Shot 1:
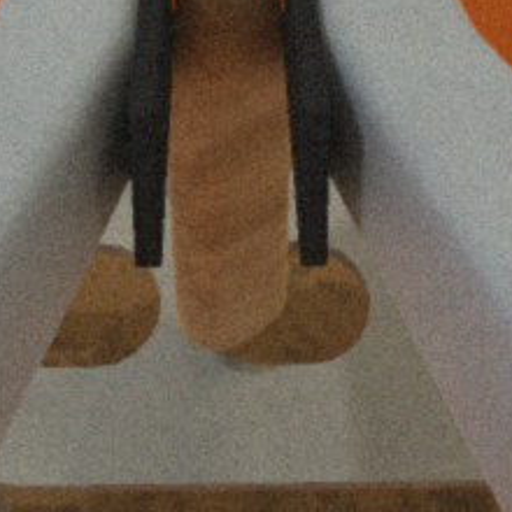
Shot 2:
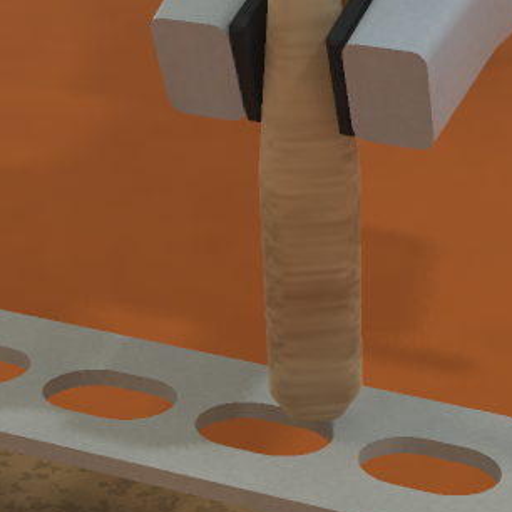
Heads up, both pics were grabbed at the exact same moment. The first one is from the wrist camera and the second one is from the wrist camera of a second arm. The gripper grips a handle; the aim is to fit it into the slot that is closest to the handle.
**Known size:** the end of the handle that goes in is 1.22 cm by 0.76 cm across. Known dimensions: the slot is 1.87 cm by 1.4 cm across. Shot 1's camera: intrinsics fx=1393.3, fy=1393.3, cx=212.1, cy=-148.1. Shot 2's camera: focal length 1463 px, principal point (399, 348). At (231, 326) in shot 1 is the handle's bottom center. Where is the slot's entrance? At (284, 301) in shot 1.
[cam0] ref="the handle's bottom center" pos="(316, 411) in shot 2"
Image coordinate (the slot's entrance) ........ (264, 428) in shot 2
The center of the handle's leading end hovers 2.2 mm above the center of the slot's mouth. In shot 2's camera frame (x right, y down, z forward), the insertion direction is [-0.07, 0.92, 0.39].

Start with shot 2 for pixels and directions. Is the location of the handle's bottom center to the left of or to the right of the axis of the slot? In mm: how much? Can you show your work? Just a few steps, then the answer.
Bottom at (316, 411), slot at (264, 428)
Gap along the axis ≈ 2.2 mm
Pushed straight in, it lands at (315, 426)
Its miss has a component of 51.2 px right
Scale that way ≈ 7.58 px/mm
Offset = 51.2 / 7.58 = 6.8 mm
Answer: 6.8 mm right
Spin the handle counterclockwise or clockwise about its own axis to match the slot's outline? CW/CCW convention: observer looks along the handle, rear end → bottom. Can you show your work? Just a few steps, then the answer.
Across its bottom, its midline runs from (289, 414) to (343, 409)
Matched to the slot, that would run from (291, 406) to (342, 417)
So it's rolled about 30° counterclockwise
Answer: clockwise
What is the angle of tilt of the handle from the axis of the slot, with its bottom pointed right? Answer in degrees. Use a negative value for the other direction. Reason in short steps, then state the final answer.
Bottom at (316, 411)
50 mm back along its center line: (306, 51)
If it were straight, that would be at (337, 32)
The difference has a component of 30.9 px left
At about 8.6 px/mm, that's 30.9 / 8.6 = 3.6 mm
Its rear end leans asin(3.6 / 50) = 4° that way, so its bottom points right
Answer: 4
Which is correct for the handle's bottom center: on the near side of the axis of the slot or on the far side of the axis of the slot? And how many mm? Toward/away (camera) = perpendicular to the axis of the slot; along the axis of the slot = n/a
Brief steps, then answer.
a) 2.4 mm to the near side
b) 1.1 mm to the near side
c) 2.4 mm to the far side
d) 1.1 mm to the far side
Shot 2: bottom at (316, 411), slot at (264, 428)
Shot 1: bottom at (231, 326), slot at (284, 301)
Let g be the gap along the axis, d the offset away from shot 2's camera, and s the offset to the right in shot 2
s ≈ 6.8 mm
In shot 2 it looks 2.4 mm out along the axis: 0.9 g + 0.44 d - 0.01 s = 2.4
In shot 1 it looks -2.9 mm out along the axis: 0.38 g - 0.83 d - 0.41 s = -2.9
Solving: g = 2.2 mm, d = 1.1 mm
Answer: d
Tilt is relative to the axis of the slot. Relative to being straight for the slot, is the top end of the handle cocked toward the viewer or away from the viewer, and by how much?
Toward the viewer, 9°
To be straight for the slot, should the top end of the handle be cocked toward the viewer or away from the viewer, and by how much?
Away from the viewer, 9°
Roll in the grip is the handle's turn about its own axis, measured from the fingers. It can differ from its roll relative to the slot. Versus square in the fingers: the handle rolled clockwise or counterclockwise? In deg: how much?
30 degrees counterclockwise
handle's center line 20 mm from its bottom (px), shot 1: (230, 212)
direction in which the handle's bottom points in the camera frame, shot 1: [0.02, 0.77, 0.64]
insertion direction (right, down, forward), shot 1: [0.02, 0.65, 0.76]
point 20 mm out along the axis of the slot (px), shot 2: (270, 286)
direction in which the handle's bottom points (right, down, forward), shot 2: [-0.01, 0.85, 0.53]
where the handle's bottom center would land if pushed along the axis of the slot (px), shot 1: (231, 333)
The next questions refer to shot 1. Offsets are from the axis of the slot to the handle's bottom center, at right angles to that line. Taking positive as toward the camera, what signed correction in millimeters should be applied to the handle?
-3.8 mm
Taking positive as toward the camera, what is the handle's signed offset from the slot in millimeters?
+3.8 mm
